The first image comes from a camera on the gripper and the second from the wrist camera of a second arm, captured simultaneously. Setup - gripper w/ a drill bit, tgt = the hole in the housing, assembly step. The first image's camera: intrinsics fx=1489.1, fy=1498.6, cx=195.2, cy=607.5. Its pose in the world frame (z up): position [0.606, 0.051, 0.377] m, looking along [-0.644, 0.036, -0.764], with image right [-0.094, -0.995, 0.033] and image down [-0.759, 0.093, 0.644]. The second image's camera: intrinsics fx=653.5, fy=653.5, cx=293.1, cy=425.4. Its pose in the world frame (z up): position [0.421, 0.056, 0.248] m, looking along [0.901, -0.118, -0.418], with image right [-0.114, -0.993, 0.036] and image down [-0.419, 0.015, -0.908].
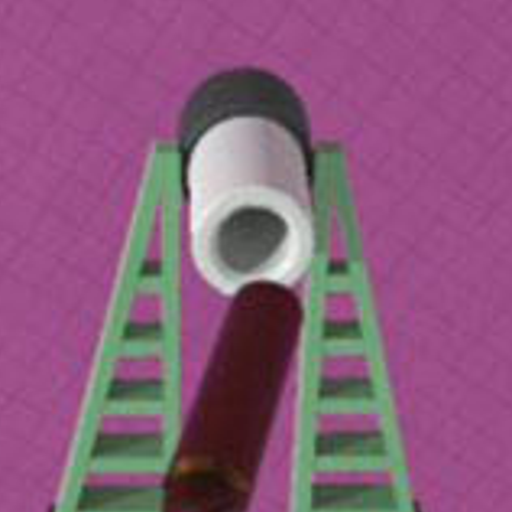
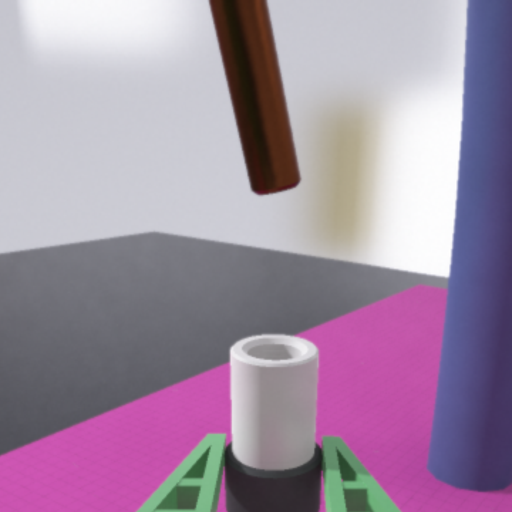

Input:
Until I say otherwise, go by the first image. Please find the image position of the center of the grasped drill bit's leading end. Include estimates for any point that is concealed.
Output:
[267, 309]
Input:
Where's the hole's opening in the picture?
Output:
[254, 245]
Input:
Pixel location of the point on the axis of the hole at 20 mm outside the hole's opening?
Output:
[263, 336]
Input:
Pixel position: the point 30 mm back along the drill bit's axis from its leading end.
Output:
[209, 482]
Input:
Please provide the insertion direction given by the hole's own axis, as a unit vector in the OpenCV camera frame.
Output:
[-0.02, -0.67, 0.74]
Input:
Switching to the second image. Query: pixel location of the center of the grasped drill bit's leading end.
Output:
[277, 190]
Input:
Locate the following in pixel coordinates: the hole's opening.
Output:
[274, 348]
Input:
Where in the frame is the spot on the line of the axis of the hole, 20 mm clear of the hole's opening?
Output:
[276, 223]
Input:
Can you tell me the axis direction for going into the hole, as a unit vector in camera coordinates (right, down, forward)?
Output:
[-0.02, 0.89, 0.45]
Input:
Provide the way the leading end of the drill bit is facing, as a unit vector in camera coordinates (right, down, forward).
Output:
[0.20, 0.87, 0.44]
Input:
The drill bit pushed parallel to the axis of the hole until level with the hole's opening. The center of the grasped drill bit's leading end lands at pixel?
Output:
[275, 336]
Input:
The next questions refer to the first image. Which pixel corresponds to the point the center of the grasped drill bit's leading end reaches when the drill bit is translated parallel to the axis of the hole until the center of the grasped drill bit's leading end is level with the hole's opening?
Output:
[256, 200]
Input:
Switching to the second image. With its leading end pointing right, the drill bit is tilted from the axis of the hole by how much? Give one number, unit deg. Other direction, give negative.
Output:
13
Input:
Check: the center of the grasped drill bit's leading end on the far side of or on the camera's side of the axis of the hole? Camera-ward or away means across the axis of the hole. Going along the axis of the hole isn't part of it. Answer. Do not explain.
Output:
Far side
